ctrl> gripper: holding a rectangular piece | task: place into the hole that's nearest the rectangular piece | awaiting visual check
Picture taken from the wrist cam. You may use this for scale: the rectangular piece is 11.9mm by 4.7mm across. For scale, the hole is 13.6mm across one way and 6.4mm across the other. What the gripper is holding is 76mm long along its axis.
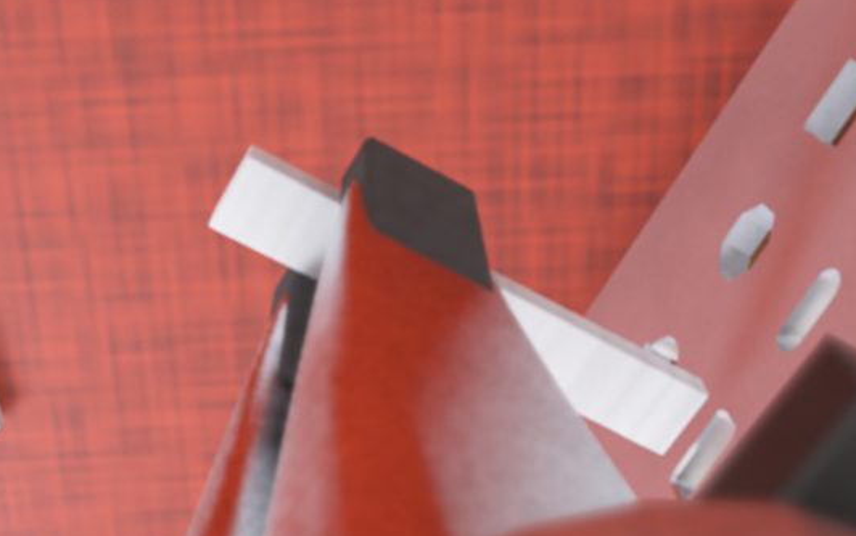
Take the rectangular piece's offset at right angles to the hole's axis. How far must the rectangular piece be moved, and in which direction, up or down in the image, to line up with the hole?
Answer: 3.9 mm down

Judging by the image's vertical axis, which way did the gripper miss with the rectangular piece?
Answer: Up

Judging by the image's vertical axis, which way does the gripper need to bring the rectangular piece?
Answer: Down

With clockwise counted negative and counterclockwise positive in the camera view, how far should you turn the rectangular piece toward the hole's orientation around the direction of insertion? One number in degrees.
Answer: +4.2°

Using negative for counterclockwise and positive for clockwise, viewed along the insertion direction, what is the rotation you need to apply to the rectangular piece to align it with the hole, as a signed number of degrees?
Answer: -4.2°
